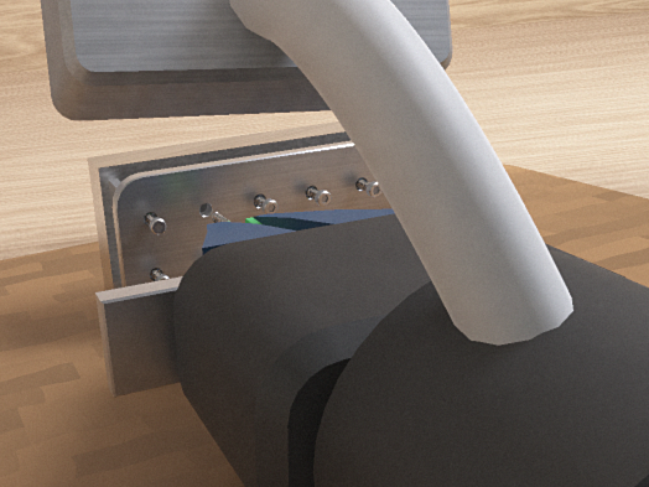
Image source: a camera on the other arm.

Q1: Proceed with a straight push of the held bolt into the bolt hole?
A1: Yes. It's lined up and straight, so slide it straight in.
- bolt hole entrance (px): (206, 209)
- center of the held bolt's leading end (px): (215, 217)
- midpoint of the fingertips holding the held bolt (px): (237, 235)
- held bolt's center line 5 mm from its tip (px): (221, 221)
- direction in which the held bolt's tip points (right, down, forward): [-0.30, -0.40, 0.87]
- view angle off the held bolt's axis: 24.5°

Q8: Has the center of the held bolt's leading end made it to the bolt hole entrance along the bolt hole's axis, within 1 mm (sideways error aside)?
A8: no
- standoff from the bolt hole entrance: 8 mm
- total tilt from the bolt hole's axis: 0.0°
